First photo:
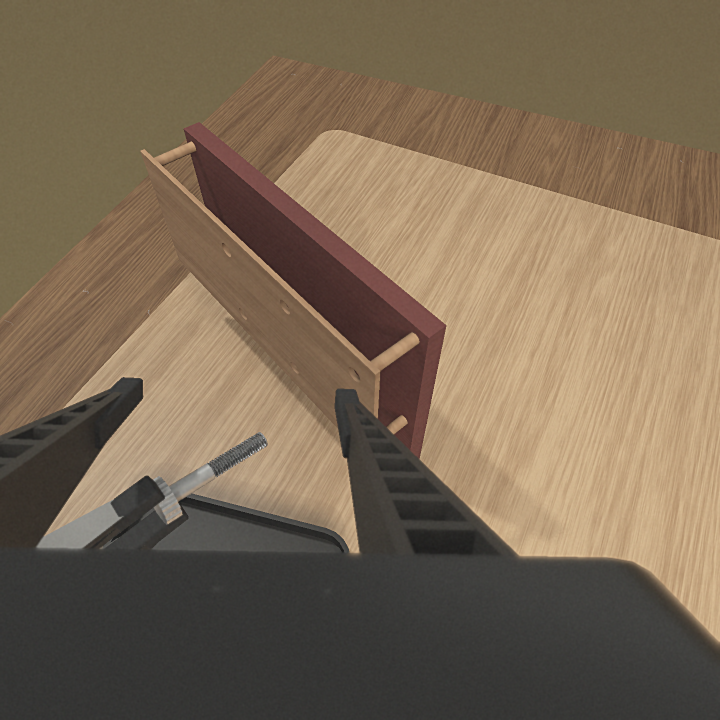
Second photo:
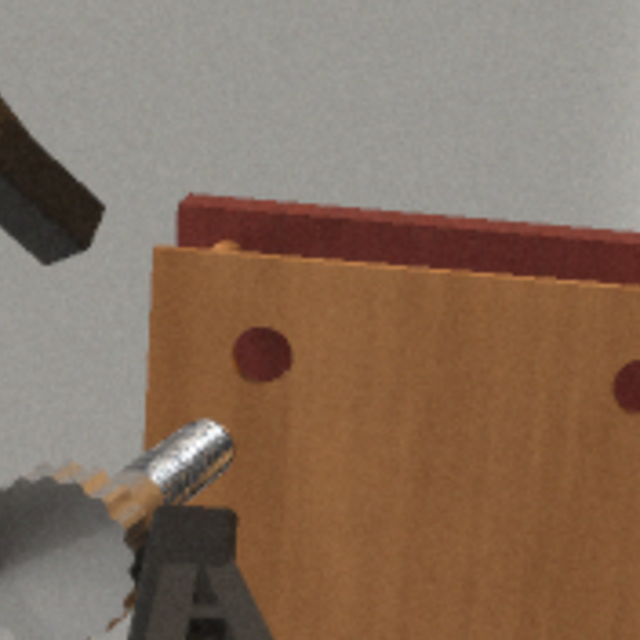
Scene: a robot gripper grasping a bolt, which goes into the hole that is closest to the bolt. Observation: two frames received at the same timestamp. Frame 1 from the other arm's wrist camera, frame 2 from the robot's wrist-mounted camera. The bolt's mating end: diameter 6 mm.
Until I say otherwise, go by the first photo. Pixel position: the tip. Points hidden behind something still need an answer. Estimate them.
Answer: [263, 439]
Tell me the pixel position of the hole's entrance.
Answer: [354, 374]
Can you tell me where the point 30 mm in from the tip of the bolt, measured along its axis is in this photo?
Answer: [185, 486]
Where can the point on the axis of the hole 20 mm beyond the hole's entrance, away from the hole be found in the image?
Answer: [312, 404]
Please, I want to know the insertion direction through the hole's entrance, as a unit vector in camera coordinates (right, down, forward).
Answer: [0.76, -0.53, 0.38]
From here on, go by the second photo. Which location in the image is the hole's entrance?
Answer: [262, 356]
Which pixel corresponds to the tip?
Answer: [206, 448]
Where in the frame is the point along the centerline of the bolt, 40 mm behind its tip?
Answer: [50, 562]
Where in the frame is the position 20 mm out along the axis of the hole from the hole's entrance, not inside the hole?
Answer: [239, 397]
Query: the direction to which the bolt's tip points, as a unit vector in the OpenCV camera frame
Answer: [0.17, -0.21, 0.96]
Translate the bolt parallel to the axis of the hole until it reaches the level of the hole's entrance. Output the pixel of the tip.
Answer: [259, 354]
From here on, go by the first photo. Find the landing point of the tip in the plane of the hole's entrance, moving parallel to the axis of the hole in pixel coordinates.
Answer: [354, 374]
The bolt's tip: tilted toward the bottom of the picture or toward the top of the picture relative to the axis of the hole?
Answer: Down
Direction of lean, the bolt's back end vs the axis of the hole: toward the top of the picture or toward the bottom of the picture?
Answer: Up
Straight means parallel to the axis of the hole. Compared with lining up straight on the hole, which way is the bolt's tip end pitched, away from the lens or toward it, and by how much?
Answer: Away from the lens, 9°
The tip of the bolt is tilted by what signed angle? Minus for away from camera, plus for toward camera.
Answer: -9°
